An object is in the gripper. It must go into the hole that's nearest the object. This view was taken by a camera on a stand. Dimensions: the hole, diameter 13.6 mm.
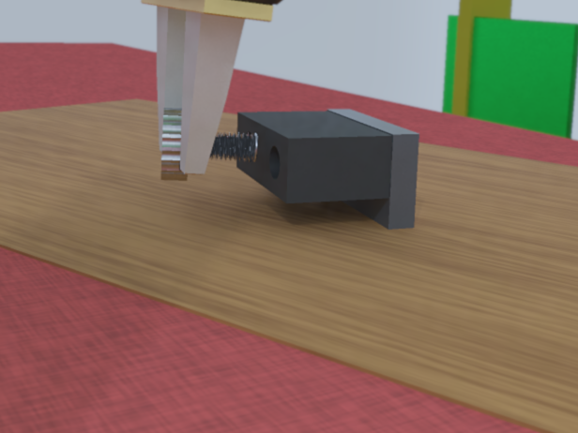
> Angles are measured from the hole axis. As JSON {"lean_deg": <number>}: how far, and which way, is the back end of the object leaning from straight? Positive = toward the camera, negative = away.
{"lean_deg": -11}
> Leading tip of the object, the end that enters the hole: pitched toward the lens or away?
Toward the lens
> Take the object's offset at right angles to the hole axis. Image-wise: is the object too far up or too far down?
Too far up
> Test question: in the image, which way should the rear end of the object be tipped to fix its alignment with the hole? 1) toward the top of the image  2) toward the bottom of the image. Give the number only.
2
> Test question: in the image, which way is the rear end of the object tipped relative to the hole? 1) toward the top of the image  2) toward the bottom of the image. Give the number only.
1
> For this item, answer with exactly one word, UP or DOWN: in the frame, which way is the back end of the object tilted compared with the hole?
UP
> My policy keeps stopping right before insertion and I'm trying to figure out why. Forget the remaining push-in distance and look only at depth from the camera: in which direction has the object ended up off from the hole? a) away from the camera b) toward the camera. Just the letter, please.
a
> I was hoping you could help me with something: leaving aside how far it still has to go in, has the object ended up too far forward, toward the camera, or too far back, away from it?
back
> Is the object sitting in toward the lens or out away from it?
out
